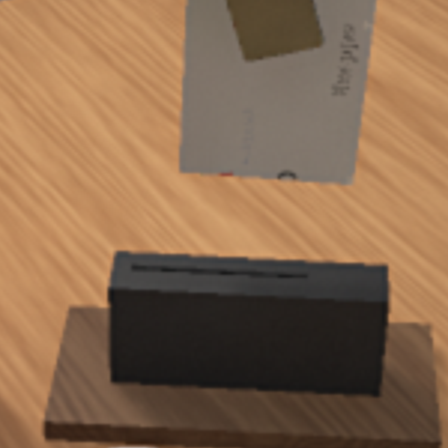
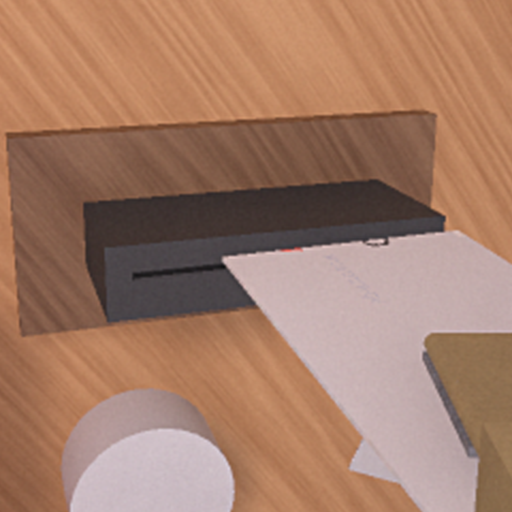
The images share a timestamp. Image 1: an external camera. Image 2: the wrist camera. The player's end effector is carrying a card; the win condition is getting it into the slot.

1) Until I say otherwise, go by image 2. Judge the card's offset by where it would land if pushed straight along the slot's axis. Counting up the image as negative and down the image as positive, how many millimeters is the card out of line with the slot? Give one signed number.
-12.8 mm

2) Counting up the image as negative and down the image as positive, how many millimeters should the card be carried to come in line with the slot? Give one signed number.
+12.8 mm

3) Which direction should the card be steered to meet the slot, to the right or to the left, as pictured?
It should be steered to the left.

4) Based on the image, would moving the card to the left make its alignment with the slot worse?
No

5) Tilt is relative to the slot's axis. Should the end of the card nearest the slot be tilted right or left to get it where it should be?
right

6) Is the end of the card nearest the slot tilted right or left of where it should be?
left

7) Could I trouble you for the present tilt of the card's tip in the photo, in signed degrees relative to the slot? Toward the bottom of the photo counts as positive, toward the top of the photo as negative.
-3.6°

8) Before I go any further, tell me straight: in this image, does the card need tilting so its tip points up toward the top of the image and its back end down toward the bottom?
No
